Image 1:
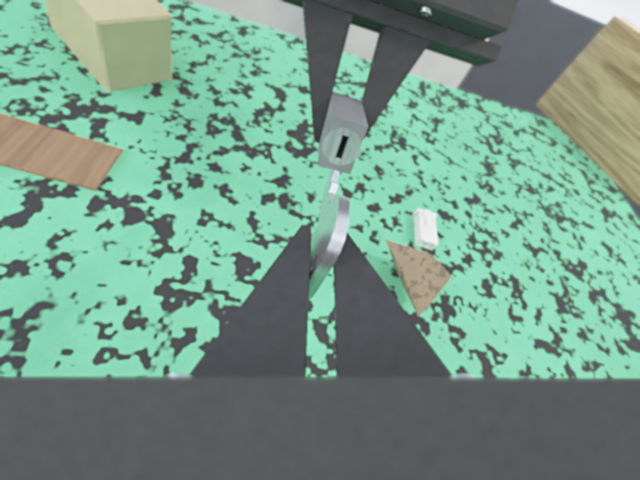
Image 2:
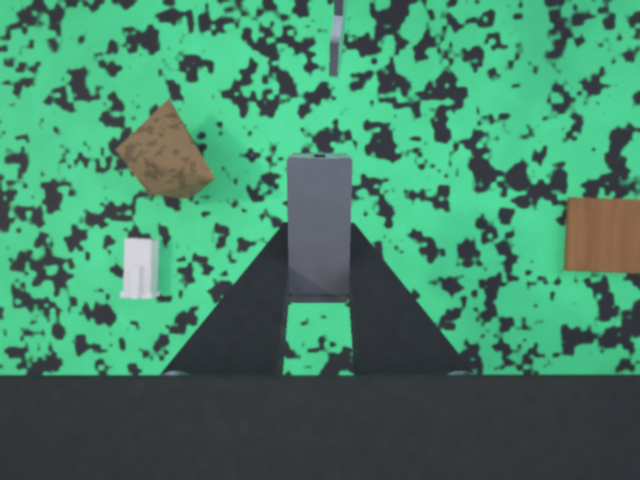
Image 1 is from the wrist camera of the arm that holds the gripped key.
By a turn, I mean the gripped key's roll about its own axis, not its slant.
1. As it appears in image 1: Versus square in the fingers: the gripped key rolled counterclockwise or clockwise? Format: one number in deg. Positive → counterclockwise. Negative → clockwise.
-24
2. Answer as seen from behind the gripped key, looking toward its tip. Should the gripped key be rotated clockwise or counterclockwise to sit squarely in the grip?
Counterclockwise
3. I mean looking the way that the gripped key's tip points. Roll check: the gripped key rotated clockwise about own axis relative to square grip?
Yes
